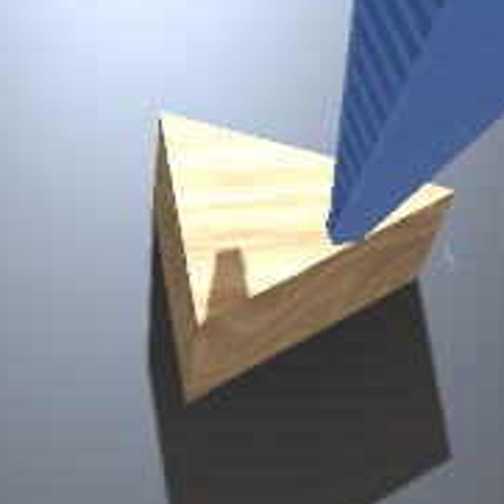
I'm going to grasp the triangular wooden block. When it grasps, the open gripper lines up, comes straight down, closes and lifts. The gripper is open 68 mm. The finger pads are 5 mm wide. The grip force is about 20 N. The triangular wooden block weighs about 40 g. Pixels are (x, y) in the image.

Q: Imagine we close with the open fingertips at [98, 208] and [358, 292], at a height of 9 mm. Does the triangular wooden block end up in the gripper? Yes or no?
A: No
